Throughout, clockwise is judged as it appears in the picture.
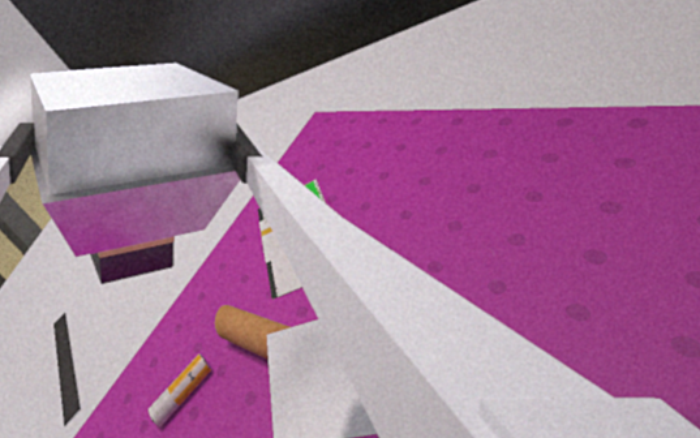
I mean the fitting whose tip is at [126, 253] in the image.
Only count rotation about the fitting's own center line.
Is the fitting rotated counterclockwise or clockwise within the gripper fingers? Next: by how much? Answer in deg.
counterclockwise, 18.3 degrees
